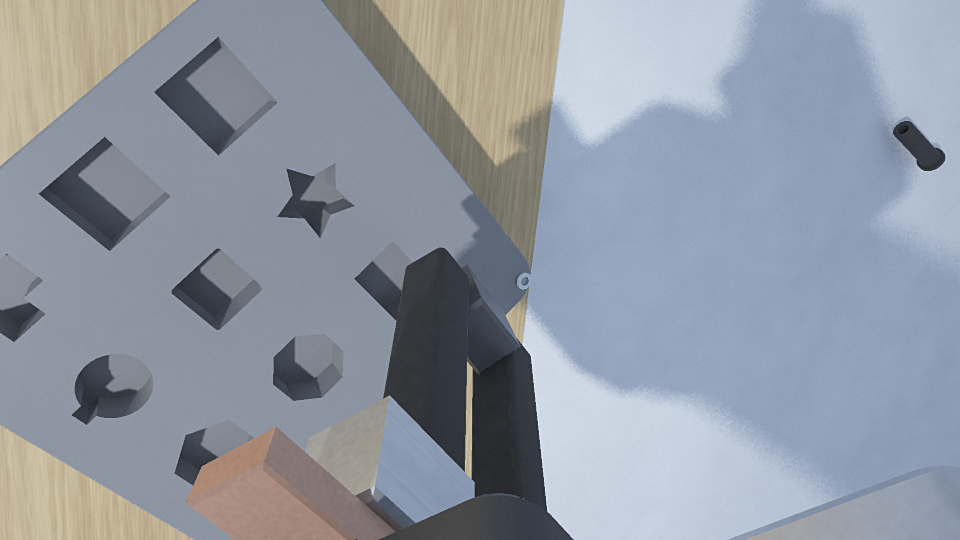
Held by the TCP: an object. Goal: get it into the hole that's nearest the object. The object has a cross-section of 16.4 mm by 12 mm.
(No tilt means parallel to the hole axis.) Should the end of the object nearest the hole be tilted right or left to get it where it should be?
left

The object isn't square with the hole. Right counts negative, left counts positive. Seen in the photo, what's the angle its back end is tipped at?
15°

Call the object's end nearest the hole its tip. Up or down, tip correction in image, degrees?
Down 7°

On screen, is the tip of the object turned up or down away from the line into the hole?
up

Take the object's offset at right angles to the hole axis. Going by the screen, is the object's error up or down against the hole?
The error is up on the screen.

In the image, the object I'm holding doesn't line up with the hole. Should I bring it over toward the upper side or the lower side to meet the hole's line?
lower

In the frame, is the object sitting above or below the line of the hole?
Above

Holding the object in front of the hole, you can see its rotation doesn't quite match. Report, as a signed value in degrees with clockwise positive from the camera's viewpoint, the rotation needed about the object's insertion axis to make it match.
-2 degrees

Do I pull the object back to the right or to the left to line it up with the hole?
left

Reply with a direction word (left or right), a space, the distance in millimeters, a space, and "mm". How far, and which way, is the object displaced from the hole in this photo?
right 7 mm

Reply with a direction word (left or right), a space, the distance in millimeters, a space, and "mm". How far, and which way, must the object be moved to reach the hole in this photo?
left 7 mm
